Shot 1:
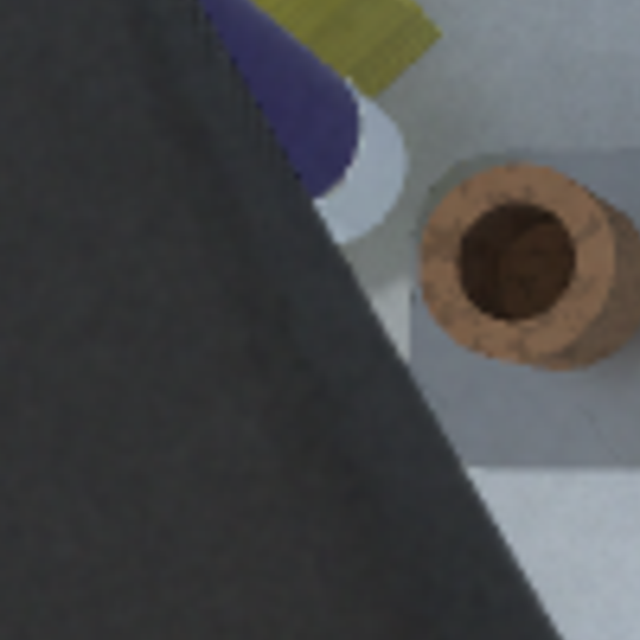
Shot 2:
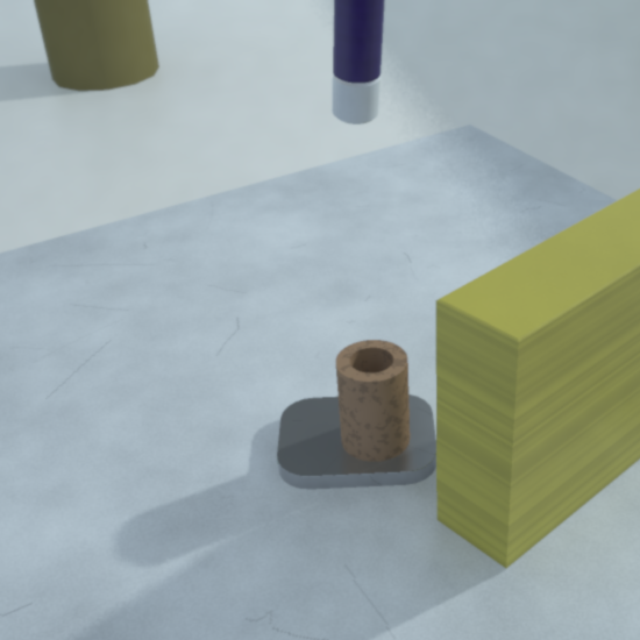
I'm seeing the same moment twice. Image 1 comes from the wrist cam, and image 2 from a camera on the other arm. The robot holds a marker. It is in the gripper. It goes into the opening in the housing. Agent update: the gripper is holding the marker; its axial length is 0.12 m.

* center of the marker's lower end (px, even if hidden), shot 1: [337, 173]
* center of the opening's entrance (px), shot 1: [515, 261]
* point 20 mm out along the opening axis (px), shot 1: [478, 246]
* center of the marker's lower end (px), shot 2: [355, 114]
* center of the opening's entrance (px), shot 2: [371, 360]
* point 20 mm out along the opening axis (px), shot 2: [368, 305]
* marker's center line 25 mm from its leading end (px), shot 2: [358, 22]
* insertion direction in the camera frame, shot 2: [0.04, 0.83, 0.56]
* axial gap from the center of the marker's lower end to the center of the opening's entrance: 79.4 mm
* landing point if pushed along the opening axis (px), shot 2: [368, 361]
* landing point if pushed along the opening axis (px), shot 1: [524, 256]

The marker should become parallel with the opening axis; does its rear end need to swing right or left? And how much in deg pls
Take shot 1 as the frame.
right, 4 degrees

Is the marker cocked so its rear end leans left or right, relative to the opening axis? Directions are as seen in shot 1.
left

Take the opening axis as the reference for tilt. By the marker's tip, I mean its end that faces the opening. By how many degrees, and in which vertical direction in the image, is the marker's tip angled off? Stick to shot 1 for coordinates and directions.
8° down

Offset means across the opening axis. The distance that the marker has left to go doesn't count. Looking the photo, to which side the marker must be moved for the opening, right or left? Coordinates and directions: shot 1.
Left

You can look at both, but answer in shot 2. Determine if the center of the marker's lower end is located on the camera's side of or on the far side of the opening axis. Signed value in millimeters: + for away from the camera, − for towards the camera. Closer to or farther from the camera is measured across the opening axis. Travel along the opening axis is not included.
-0.6
